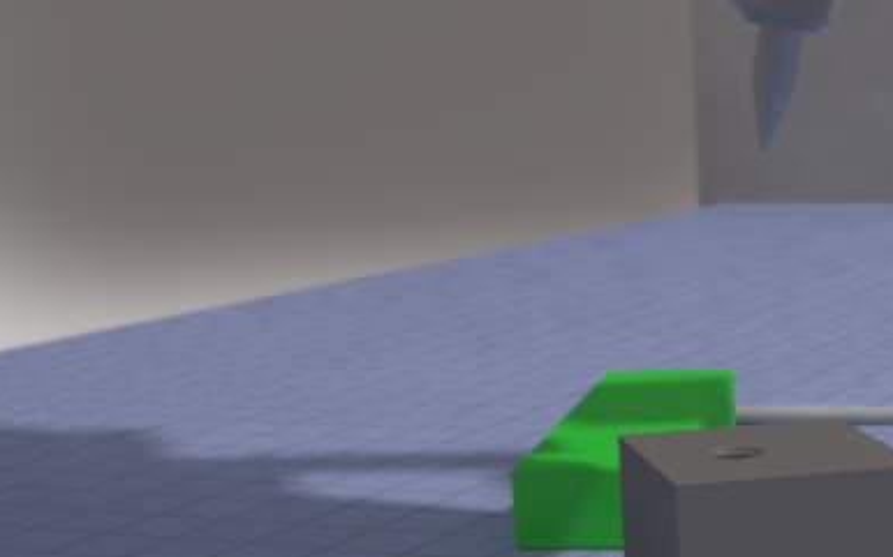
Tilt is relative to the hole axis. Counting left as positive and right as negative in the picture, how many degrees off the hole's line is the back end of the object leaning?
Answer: -10°

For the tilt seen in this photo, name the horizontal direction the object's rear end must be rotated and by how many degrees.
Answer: Left, 10°

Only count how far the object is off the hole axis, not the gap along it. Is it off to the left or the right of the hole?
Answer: right

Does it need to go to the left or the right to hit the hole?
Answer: left

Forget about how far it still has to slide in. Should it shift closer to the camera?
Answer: Yes

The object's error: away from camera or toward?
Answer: Away from the camera.

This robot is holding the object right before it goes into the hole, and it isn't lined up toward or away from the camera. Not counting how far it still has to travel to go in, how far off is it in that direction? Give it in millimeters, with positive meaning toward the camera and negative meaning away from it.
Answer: -16.5 mm
